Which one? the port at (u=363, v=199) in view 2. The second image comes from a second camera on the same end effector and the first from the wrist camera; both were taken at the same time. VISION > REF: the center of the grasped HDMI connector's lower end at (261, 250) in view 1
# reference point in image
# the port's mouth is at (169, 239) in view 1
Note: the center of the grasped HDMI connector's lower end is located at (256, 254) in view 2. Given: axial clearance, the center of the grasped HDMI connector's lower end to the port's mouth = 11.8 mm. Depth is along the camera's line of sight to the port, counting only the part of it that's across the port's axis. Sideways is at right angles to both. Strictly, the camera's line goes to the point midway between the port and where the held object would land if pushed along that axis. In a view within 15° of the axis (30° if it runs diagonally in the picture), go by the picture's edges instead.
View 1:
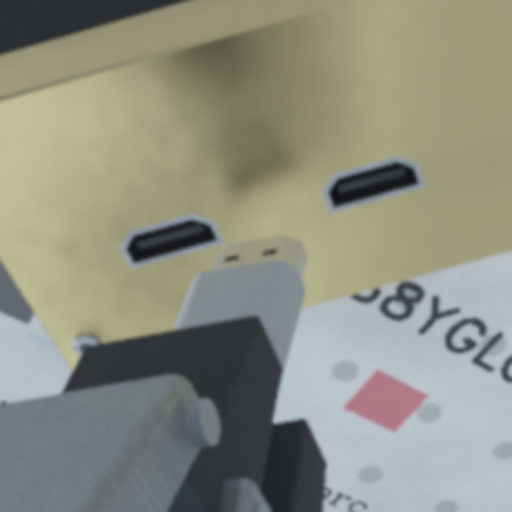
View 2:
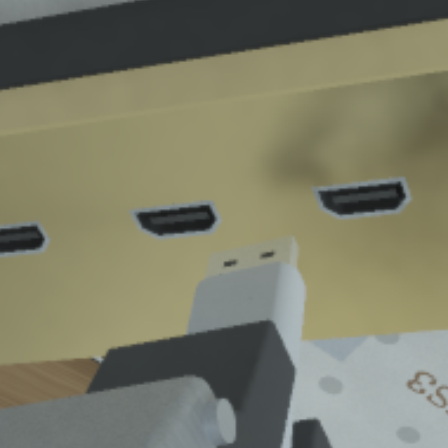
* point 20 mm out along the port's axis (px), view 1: (161, 312)
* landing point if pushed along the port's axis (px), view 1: (261, 210)
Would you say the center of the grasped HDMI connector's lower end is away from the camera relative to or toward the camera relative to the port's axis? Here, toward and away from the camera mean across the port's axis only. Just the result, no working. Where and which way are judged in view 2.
away
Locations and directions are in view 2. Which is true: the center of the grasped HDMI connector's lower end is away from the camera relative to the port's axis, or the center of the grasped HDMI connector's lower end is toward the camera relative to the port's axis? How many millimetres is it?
10.2 mm away
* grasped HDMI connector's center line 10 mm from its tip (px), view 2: (250, 292)
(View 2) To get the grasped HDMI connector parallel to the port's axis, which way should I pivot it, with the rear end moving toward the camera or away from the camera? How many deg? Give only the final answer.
6° away
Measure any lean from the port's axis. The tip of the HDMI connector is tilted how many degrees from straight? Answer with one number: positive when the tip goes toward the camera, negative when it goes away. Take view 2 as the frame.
-6°
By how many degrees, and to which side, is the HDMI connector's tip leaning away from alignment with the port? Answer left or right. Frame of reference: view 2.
10 degrees, left
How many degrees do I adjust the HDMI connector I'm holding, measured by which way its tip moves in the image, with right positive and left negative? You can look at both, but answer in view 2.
10°
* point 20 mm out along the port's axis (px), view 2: (335, 274)
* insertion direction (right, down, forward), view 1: [-0.14, -0.66, 0.74]
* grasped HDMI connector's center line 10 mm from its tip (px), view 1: (248, 290)
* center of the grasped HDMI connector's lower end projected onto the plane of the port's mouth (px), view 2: (276, 212)
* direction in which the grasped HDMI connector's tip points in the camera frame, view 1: [0.06, -0.69, 0.73]
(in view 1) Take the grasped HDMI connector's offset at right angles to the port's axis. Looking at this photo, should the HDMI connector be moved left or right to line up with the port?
It should be moved left.
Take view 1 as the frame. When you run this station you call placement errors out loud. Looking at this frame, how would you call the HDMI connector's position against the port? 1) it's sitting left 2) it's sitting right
2
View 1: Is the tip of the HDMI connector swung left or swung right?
It's swung right.
